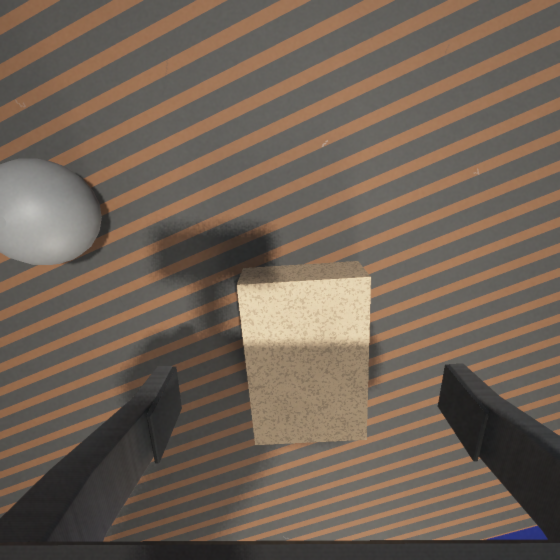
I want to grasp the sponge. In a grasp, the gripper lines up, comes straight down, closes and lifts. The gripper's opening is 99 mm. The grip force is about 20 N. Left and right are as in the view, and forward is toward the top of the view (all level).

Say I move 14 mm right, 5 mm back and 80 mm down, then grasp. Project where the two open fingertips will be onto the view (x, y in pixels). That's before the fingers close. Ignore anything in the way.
[240, 311] and [401, 310]

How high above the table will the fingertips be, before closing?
8 mm

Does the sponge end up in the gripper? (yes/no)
yes

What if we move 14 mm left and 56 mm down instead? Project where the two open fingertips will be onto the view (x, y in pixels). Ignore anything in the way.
[184, 321] and [367, 319]

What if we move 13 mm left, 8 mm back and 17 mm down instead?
[163, 377] and [390, 375]

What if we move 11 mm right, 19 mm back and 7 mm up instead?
[208, 442] and [472, 440]

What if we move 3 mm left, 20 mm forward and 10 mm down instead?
[174, 327] and [430, 325]
